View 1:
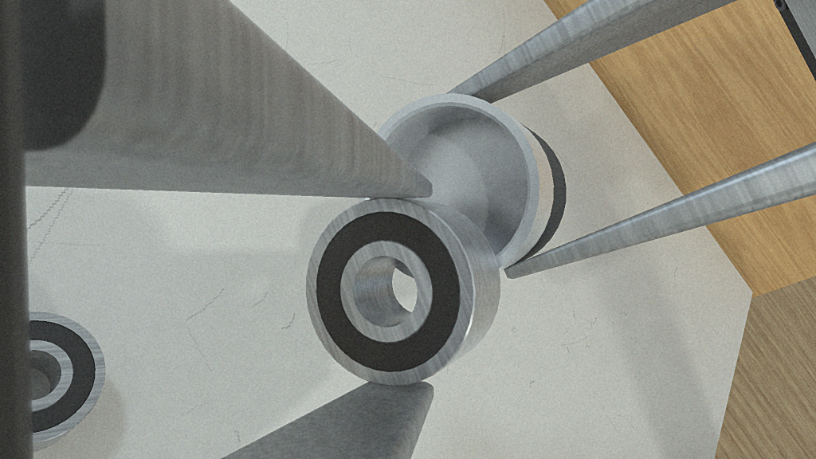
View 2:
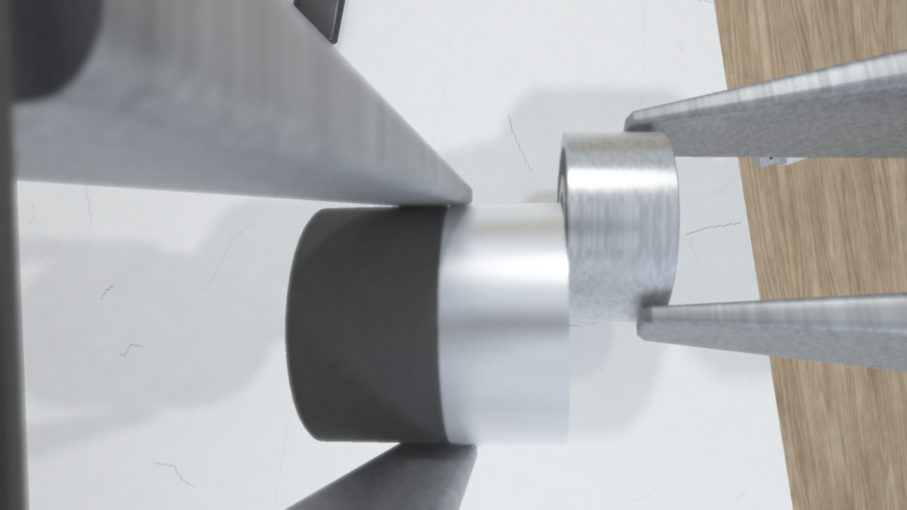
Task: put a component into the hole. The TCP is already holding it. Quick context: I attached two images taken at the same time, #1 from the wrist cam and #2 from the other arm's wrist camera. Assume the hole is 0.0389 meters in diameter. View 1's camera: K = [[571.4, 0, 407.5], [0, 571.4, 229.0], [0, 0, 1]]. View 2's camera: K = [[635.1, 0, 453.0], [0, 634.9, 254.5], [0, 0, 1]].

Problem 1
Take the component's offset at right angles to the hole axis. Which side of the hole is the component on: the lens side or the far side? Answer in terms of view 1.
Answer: the far side
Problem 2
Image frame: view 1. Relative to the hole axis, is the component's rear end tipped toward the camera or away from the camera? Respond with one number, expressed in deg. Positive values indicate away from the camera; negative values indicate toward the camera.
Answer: 0.9
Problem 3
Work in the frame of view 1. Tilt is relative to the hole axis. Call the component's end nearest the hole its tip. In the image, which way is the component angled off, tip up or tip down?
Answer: Tip down
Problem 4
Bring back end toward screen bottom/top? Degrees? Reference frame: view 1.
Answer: Toward screen bottom, 1.8°
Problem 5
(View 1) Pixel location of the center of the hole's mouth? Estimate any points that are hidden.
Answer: (442,189)
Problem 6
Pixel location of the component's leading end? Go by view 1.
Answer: (420,283)
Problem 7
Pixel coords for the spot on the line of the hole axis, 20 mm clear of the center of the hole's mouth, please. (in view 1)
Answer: (409,186)
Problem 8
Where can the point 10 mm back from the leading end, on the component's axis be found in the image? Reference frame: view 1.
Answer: (402,287)
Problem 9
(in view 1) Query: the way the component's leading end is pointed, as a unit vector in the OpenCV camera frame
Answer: [0.41, 0.00, 0.91]
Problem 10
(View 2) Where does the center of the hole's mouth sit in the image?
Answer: (561,321)
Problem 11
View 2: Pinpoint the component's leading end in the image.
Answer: (561,226)
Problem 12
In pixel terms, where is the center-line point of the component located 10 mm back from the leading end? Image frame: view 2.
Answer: (610,227)
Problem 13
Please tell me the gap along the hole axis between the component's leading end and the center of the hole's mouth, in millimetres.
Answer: 1.1 mm
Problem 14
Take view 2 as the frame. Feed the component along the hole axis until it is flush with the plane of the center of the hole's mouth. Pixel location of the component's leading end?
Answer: (555,226)
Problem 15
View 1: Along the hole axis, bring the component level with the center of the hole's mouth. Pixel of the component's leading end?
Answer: (421,282)
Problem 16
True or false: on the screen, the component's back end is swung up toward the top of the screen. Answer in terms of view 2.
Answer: False
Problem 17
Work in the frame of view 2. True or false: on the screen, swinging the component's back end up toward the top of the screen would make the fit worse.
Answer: False
